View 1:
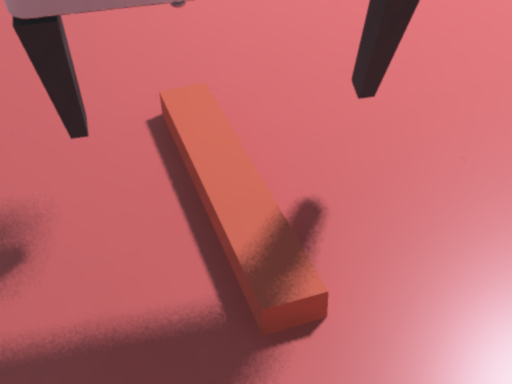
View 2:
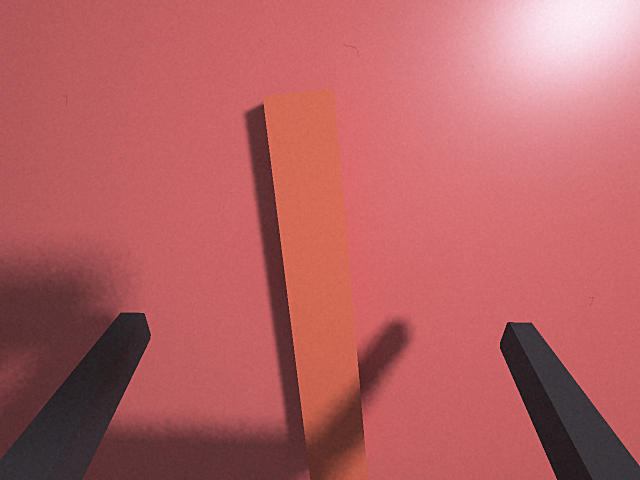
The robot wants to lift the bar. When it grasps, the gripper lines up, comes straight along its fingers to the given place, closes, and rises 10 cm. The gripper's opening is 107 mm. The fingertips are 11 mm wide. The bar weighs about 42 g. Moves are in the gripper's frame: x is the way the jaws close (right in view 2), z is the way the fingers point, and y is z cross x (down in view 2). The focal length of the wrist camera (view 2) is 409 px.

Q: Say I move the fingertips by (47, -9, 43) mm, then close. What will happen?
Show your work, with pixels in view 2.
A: Open fingertips: (309, 229) and (595, 235)
Their height above the table: 3 mm
Way in: a finger hits the bar at (293, 254).
Answer: A finger hits the bar on the way in.

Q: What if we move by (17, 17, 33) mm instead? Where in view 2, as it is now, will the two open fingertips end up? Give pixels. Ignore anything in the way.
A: (231, 297) and (505, 304)

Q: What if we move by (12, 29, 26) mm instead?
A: (220, 330) and (492, 337)

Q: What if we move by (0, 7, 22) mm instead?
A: (175, 295) and (476, 302)

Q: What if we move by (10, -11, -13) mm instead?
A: (159, 329) and (572, 340)

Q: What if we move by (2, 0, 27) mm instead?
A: (183, 270) and (483, 277)

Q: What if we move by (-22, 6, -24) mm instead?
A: (35, 405) and (446, 417)

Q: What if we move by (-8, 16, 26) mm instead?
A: (162, 304) and (446, 311)
